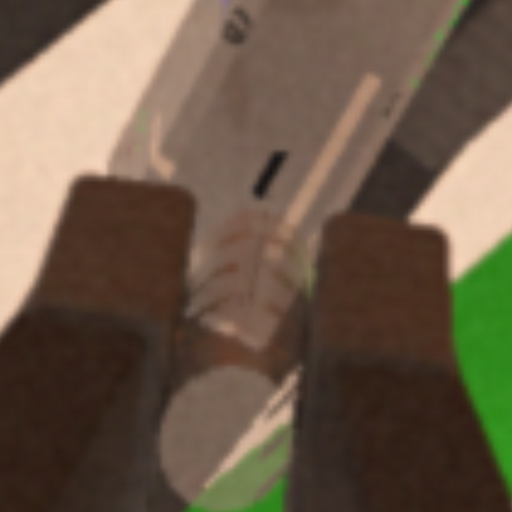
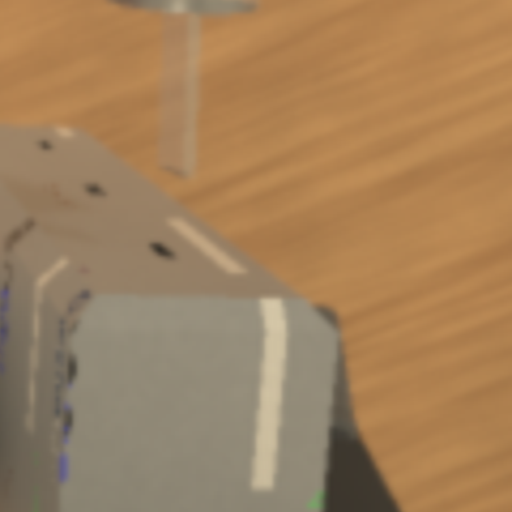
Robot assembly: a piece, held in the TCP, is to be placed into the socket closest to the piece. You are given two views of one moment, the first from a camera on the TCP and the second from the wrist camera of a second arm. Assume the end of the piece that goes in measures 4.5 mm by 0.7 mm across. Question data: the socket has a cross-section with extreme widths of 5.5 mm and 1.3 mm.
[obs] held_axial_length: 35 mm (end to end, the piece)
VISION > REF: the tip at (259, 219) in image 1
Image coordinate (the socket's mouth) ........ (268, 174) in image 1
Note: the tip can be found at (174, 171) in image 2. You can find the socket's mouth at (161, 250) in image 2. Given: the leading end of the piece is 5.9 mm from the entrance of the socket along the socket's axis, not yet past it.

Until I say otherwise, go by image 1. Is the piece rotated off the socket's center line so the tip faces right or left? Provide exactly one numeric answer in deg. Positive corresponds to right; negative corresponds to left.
4

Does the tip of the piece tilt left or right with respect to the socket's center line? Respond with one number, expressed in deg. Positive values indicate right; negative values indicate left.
4

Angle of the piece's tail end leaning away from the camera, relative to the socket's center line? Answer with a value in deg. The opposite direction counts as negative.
1

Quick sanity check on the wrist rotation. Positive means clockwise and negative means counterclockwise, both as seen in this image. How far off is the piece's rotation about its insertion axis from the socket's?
-14°

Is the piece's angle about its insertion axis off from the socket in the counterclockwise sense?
Yes.

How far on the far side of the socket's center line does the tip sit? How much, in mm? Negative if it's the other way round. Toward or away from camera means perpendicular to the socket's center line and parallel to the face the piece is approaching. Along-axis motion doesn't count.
1.6

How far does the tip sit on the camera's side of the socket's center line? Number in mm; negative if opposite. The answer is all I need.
-1.6

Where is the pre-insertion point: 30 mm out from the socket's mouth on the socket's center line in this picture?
(274, 333)

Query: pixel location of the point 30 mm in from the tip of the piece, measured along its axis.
(232, 400)

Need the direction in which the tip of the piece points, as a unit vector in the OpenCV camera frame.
[0.03, -0.40, 0.92]

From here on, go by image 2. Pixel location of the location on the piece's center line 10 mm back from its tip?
(179, 24)

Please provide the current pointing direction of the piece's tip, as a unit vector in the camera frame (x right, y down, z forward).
[-0.03, 0.97, 0.25]

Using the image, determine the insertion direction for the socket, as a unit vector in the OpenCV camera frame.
[-0.08, 0.98, 0.19]

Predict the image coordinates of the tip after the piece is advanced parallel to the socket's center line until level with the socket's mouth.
(168, 256)

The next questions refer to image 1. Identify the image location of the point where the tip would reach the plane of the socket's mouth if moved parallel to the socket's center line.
(258, 192)
